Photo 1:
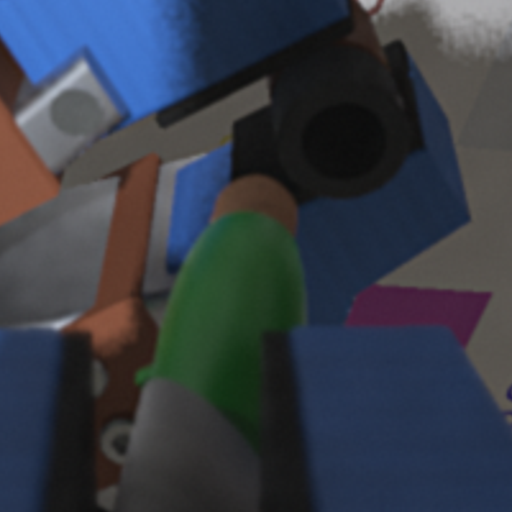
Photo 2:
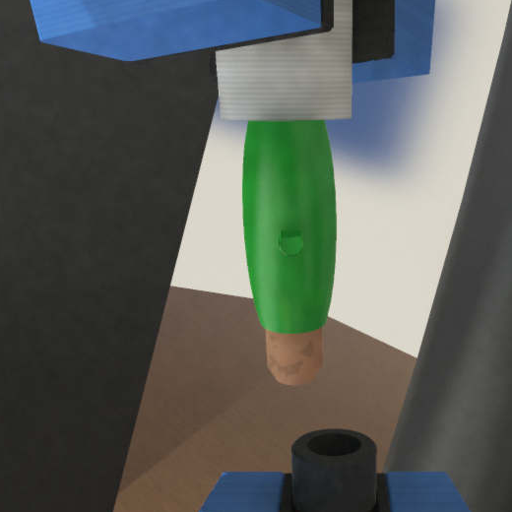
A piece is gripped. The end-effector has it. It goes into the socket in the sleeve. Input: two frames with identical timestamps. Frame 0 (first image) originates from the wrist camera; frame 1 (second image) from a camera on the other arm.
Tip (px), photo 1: [257, 202]
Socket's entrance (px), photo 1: [344, 141]
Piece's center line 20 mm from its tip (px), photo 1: [225, 374]
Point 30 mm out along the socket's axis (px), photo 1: [395, 344]
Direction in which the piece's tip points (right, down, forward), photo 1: [0.16, -0.43, 0.89]
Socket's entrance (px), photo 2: [334, 444]
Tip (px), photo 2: [295, 375]
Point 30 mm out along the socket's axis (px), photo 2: [332, 203]
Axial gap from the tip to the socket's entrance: 1.1 cm
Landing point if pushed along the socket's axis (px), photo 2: [297, 467]
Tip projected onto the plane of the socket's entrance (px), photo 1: [250, 137]
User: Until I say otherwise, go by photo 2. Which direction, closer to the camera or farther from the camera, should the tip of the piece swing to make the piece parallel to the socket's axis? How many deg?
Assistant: 11° closer
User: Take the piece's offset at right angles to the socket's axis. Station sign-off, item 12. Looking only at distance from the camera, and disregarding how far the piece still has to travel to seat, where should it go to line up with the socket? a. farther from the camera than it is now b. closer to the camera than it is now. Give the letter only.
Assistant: a
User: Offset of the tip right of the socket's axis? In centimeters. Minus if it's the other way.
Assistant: -0.4
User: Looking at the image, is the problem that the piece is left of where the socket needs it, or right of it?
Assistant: It's left of it.
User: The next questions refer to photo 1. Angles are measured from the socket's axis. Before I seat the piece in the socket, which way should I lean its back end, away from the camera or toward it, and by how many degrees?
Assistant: Toward the camera, by 4 degrees.
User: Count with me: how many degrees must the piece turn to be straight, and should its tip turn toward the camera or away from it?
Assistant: 4 degrees, away from the camera.
